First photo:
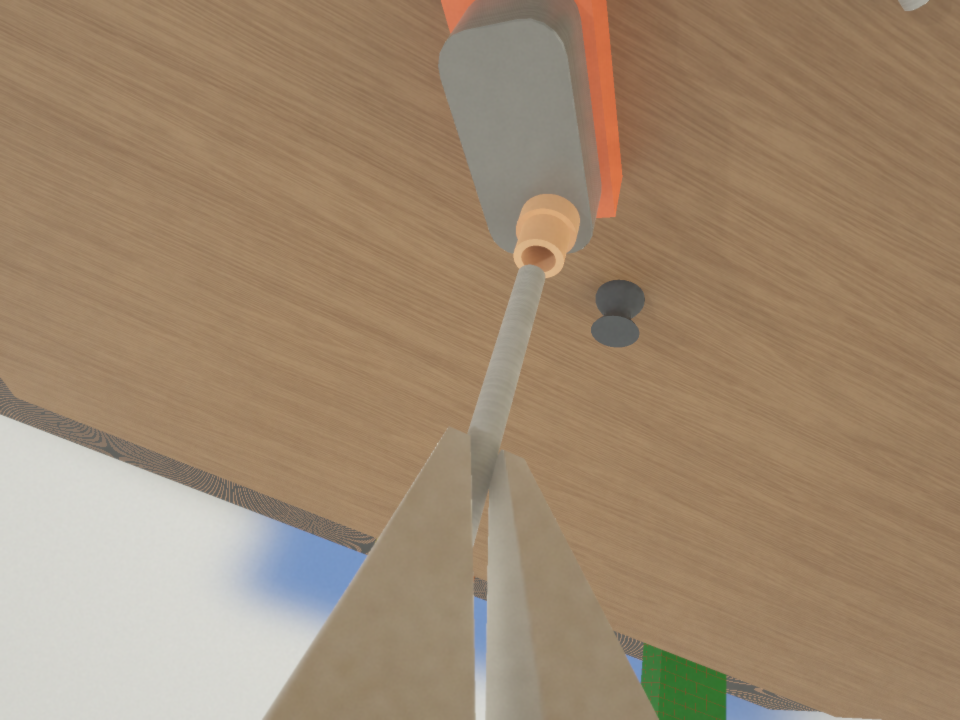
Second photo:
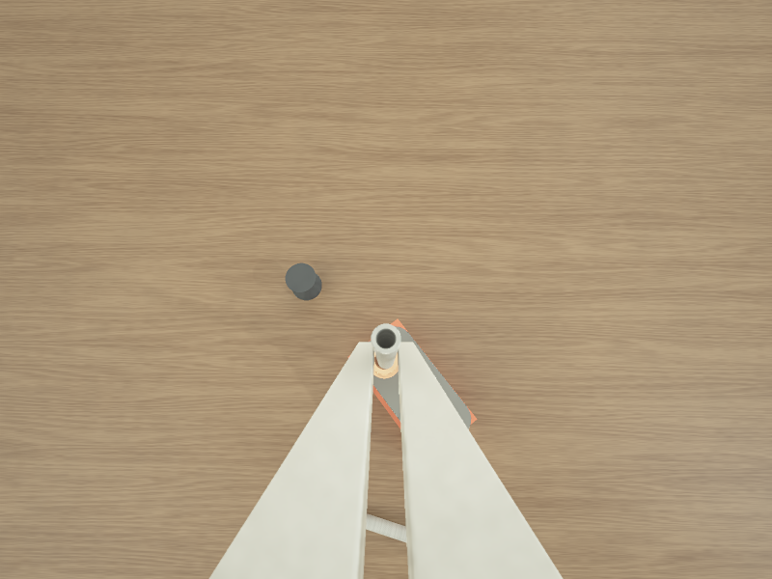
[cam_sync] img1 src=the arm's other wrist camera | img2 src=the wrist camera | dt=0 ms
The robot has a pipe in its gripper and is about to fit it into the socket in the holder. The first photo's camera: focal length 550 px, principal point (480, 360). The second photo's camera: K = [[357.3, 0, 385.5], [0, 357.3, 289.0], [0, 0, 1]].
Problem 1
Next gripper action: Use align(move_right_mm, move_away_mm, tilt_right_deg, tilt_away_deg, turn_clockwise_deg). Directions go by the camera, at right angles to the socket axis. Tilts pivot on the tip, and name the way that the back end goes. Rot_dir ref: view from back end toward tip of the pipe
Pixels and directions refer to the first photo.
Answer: align(0.6, 1.6, 0, 0, 0)

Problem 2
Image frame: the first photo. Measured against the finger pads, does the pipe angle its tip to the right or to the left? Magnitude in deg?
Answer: 0 degrees
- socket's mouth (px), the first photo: (538, 259)
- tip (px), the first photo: (531, 275)
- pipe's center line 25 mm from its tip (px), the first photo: (513, 336)
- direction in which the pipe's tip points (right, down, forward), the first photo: [0.25, -0.78, 0.58]
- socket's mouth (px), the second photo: (384, 359)
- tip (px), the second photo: (385, 360)
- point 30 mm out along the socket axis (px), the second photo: (383, 355)
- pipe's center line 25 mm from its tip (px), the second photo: (385, 357)
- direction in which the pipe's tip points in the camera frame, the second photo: [0.00, 0.26, 0.97]
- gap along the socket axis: 9.2 mm
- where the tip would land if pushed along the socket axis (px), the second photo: (385, 361)
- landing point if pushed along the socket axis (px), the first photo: (537, 255)
